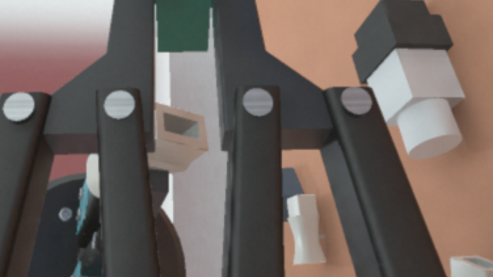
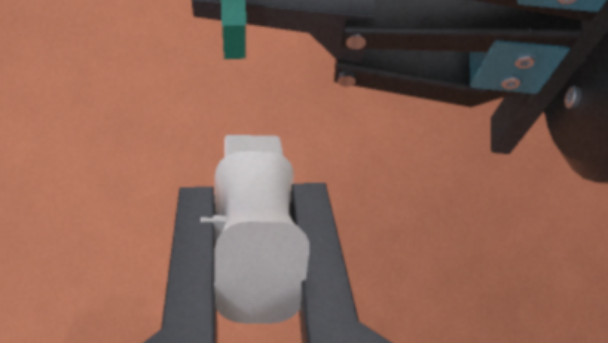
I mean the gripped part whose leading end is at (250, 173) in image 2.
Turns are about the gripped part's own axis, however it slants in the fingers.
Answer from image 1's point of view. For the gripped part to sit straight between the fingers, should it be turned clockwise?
yes
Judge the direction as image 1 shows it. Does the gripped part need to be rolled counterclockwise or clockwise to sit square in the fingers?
clockwise
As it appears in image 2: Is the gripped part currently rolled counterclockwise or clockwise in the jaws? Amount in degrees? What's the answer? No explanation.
clockwise, 4°
